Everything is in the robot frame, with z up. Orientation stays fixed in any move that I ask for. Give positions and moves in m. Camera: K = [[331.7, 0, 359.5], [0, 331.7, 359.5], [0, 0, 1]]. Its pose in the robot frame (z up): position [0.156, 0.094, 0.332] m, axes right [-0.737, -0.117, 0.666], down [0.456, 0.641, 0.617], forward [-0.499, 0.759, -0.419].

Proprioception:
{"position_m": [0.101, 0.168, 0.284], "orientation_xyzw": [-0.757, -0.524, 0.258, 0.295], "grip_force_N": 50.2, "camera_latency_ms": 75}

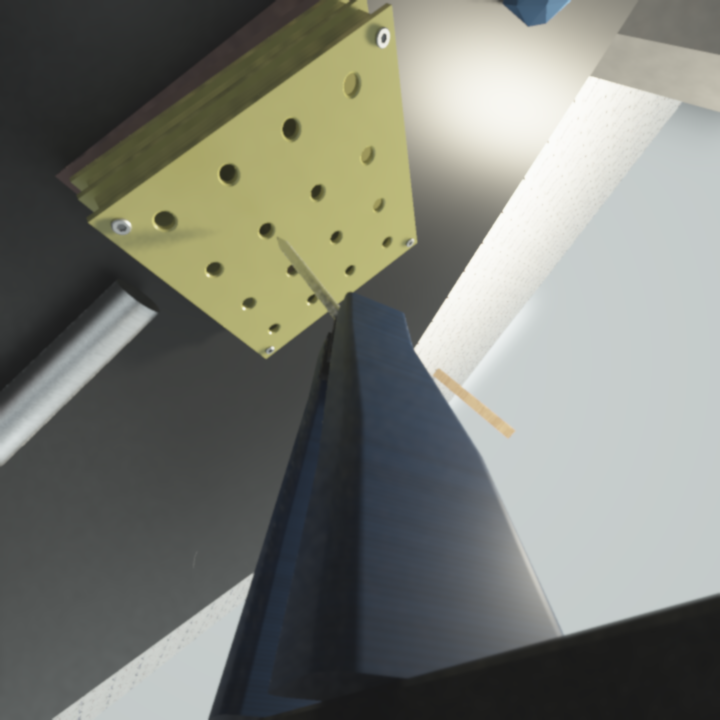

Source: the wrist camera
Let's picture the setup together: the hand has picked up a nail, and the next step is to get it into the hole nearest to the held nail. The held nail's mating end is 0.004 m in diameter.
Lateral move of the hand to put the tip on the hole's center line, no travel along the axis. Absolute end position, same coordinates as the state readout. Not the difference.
[0.102, 0.170, 0.284]

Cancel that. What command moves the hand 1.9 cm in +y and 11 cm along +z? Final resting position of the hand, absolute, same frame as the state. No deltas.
[0.101, 0.187, 0.394]
